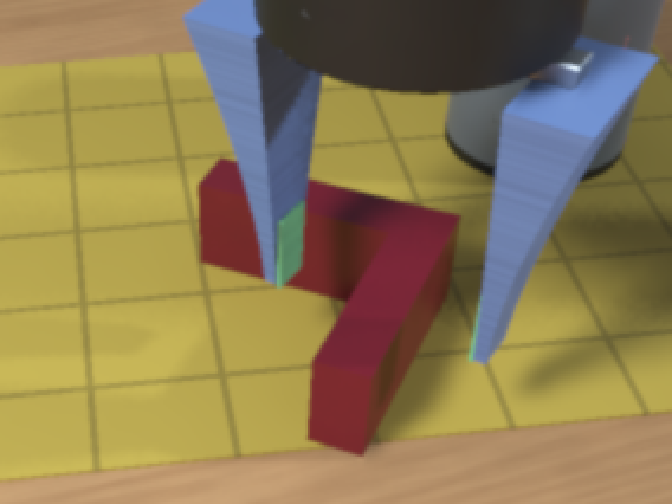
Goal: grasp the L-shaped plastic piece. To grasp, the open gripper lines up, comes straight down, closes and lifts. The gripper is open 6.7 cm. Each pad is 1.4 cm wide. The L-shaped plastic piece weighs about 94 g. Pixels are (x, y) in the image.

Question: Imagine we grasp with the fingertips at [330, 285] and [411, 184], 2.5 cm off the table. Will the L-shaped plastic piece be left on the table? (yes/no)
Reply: no
